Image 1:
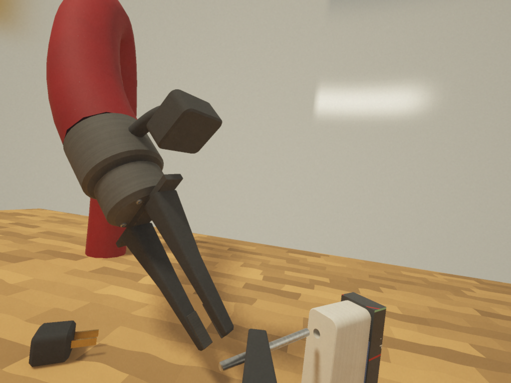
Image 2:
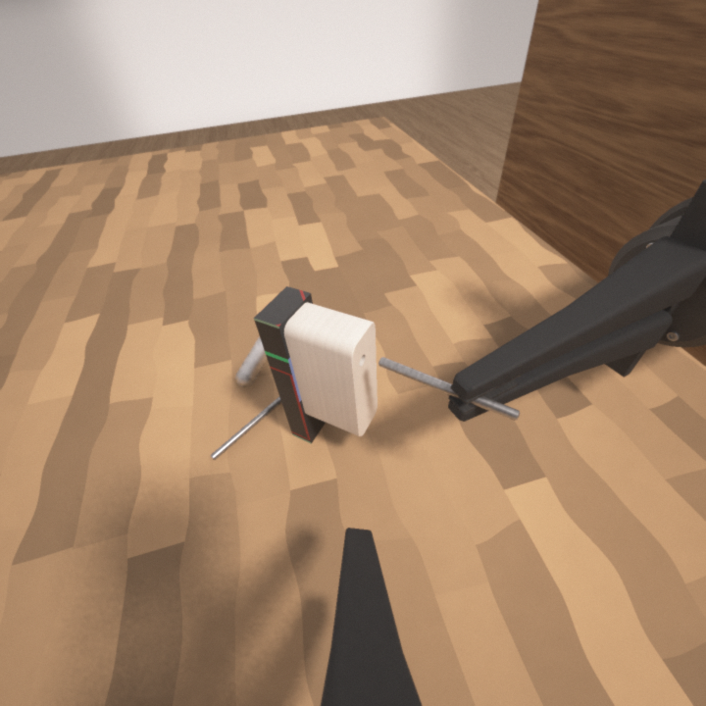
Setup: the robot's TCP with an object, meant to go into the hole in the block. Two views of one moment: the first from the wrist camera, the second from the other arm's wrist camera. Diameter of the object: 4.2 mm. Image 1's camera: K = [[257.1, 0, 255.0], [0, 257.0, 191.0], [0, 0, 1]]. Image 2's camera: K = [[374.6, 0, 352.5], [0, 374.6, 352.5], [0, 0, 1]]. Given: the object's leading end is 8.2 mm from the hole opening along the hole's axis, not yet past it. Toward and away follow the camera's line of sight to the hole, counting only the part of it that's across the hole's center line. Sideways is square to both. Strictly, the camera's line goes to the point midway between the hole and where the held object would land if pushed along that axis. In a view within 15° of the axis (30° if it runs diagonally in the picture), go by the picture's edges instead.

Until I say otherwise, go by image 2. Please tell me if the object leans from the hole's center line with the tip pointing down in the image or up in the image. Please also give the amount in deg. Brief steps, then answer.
Tip at (380, 361)
50 mm back along its center line: (501, 409)
If it were straight, that would be at (504, 403)
The difference has a component of 7.2 px down in the image
At about 2.72 px/mm, that's 7.2 / 2.72 = 2.6 mm
Its back end leans asin(2.6 / 50) = 3° that way, so its tip points up in the image
So: Up, 3 deg
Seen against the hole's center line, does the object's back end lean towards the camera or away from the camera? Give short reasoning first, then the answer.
If it were straight, the object would be seen about 73° from end-on
It's seen about 76° from end-on
Its back end leans 76 - 73 = 3° away from the camera, so its tip points towards the camera
So: Away
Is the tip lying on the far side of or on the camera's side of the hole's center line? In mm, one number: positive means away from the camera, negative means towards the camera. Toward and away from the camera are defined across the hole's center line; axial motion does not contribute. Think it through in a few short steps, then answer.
Image 2: tip at (380, 361), hole at (362, 360)
Image 1: tip at (307, 331), hole at (316, 333)
Let g be the gap along the axis, d the offset away from image 2's camera, and s the offset downward in image 2
s ≈ -2.1 mm
In image 2 it looks 7.0 mm out along the axis: 0.94 g + 0.34 d = 7.0
In image 1 it looks -2.2 mm across the axis (down is positive): 1.0 d + 0.01 s = -2.2
Solving: g = 8.2 mm, d = -2.2 mm
So: -2.2
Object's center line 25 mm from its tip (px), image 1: (273, 345)
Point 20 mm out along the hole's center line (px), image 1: (291, 341)
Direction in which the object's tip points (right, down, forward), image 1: [0.83, 0.01, 0.55]
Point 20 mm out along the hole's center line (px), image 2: (406, 375)
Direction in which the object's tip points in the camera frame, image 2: [-0.88, -0.35, 0.31]
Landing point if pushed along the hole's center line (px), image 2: (362, 355)
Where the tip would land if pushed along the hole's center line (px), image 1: (317, 328)
